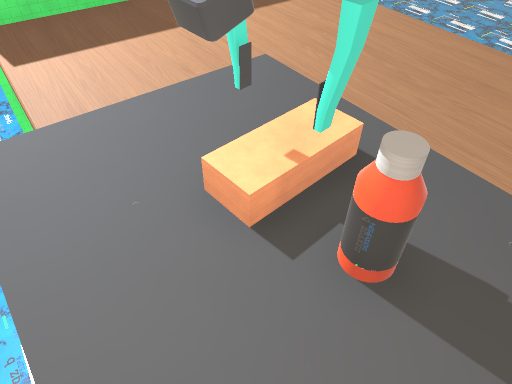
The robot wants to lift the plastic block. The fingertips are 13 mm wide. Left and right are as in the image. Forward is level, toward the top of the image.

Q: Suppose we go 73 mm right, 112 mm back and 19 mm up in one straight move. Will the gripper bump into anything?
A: Yes
